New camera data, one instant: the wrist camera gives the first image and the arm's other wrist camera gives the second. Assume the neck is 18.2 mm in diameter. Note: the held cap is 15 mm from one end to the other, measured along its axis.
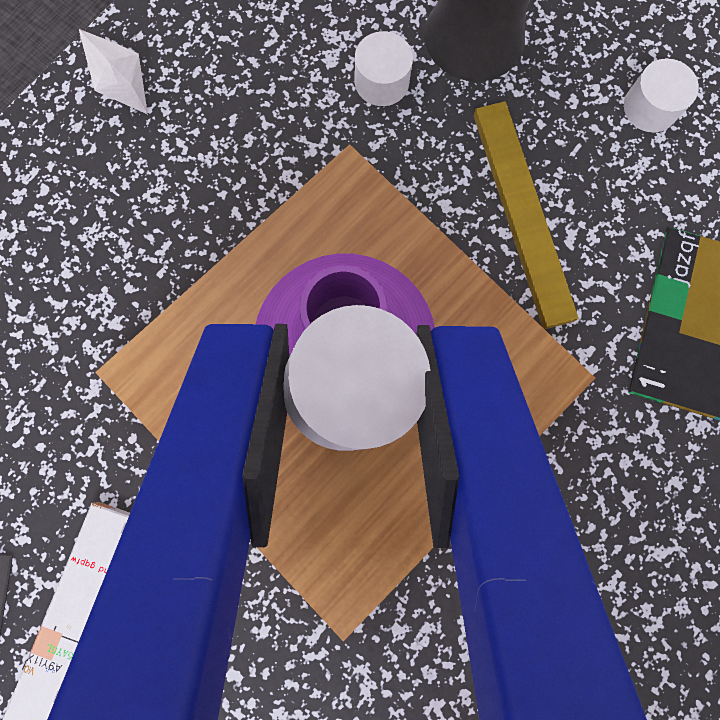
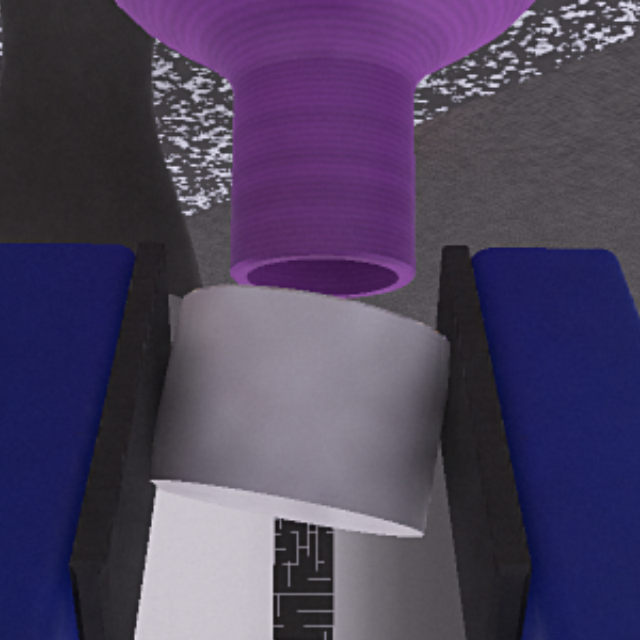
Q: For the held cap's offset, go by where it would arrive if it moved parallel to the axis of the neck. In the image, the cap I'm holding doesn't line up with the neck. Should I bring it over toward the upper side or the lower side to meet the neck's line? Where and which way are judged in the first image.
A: upper
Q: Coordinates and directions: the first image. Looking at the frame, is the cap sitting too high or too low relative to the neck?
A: Too low
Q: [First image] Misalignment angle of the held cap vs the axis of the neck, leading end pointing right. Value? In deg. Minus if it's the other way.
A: -10
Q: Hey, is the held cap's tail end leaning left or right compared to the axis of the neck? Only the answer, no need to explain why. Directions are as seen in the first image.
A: right
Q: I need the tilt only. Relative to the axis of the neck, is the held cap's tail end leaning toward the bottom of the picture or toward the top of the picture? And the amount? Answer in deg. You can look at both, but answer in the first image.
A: 0 degrees
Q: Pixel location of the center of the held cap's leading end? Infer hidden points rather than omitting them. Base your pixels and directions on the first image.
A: (345,387)
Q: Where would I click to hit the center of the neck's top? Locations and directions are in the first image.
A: (343,307)
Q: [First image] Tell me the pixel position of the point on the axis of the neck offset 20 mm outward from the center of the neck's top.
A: (341,276)
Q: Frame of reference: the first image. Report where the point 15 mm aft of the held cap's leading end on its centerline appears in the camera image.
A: (360,376)
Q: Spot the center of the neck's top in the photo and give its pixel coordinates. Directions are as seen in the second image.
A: (322,278)
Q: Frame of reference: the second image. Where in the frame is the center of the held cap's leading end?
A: (318,325)
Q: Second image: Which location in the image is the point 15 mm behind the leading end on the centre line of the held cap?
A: (284,503)
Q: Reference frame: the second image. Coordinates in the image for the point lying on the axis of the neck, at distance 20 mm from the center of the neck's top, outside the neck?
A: (321,483)
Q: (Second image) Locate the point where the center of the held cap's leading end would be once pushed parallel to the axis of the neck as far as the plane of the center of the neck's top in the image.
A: (318,228)
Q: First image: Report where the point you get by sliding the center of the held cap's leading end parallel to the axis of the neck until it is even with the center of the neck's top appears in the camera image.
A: (345,392)
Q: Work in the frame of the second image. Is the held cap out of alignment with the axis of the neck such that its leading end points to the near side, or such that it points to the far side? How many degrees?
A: far side, 1 degree
